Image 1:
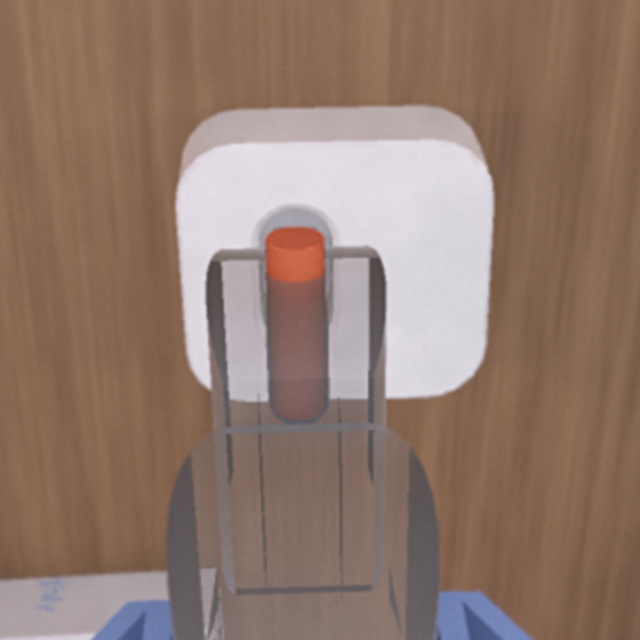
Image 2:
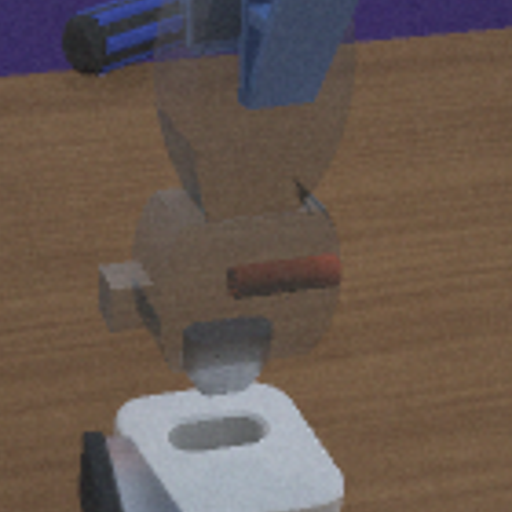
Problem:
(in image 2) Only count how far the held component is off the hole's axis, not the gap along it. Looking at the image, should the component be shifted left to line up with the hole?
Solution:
Yes

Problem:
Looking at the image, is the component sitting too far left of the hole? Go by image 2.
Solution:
No

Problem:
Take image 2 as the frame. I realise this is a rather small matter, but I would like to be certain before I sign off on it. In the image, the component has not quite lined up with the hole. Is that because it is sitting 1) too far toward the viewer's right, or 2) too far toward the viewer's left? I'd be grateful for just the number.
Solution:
1
